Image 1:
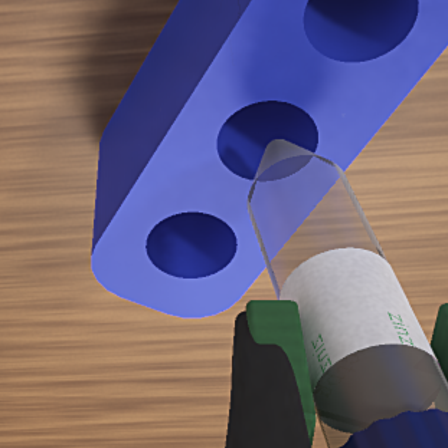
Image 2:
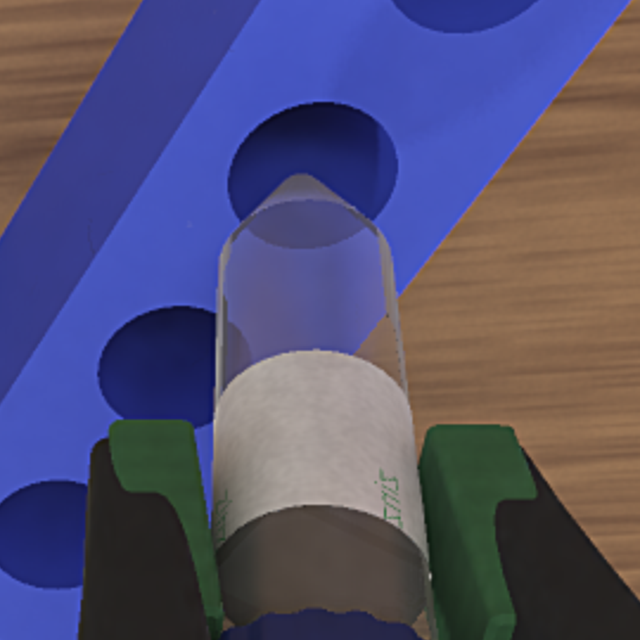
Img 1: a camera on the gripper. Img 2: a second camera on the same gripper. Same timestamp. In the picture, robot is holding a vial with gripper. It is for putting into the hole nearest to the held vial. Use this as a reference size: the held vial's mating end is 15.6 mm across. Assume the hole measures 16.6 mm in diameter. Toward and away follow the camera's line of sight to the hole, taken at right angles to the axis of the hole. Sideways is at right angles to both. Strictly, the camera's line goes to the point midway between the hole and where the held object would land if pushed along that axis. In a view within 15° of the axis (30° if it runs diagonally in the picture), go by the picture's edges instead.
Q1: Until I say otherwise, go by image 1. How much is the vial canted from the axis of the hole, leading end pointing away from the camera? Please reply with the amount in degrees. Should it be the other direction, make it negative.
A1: +3.0
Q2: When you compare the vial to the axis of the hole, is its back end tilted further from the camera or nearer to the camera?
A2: nearer
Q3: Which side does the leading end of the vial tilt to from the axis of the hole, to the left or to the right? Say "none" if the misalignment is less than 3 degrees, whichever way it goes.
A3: left
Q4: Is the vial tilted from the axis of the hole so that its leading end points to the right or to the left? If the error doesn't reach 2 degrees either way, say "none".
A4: left
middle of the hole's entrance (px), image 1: (267, 142)
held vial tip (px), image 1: (277, 149)
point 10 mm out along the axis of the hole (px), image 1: (271, 180)
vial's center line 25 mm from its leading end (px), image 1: (315, 241)
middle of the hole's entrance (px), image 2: (312, 177)
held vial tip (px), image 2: (300, 190)
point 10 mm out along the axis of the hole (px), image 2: (330, 225)
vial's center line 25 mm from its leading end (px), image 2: (307, 341)
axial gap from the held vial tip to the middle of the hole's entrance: 2.3 mm
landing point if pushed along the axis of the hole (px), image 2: (296, 180)
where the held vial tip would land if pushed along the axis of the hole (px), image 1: (276, 140)
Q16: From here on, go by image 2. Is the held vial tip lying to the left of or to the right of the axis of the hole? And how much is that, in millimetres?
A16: 1.5 mm left
